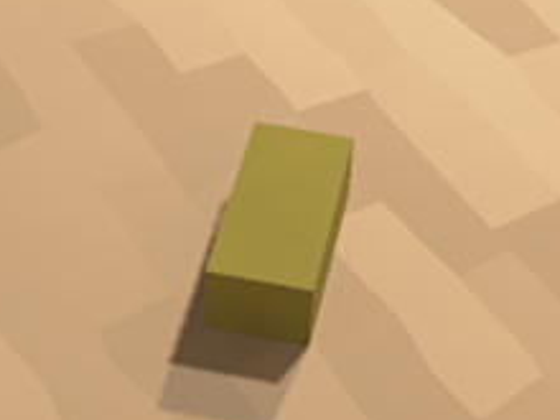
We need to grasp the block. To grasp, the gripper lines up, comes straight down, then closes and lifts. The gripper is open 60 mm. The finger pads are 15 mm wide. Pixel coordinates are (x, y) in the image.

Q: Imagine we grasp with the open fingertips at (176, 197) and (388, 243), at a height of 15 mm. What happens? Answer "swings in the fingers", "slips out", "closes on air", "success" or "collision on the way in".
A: success
